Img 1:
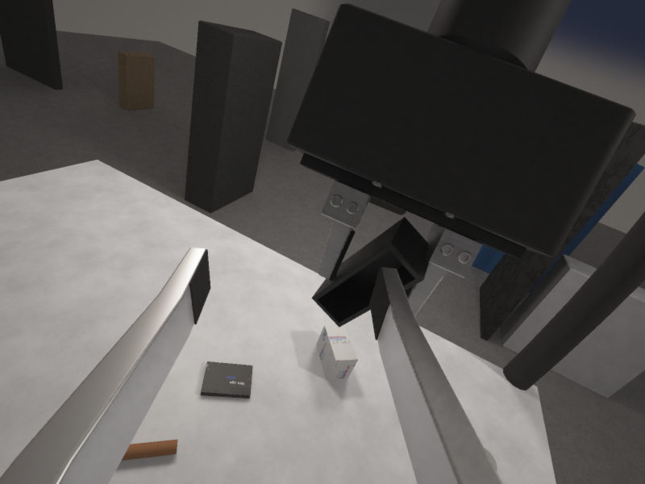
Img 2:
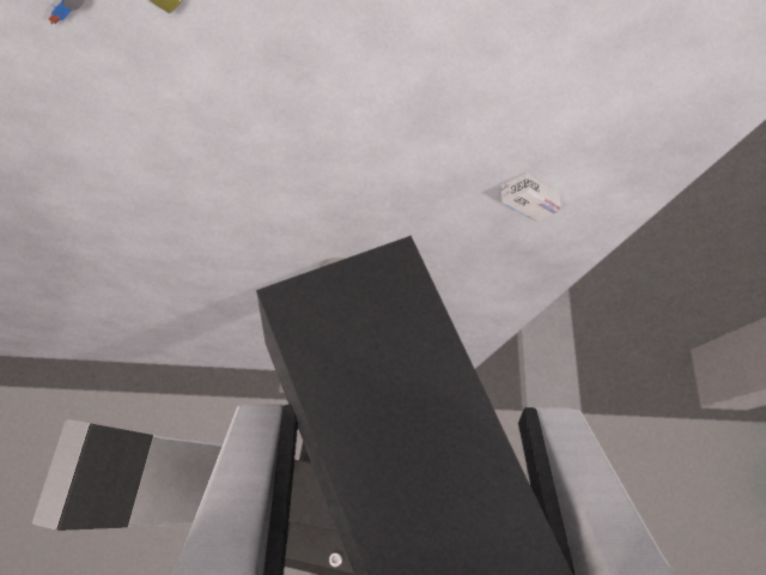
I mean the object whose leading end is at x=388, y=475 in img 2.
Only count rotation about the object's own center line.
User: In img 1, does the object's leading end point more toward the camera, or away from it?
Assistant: toward
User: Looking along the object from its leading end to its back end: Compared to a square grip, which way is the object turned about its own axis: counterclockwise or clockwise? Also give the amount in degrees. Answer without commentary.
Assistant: clockwise, 24.2 degrees
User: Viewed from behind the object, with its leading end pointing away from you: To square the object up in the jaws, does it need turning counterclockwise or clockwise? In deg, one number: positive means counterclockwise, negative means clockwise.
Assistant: -24.2
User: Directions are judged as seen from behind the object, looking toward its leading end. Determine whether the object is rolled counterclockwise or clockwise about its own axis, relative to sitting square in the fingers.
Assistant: counterclockwise
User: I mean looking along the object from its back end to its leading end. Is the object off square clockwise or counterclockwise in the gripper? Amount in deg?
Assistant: counterclockwise, 24.2 degrees
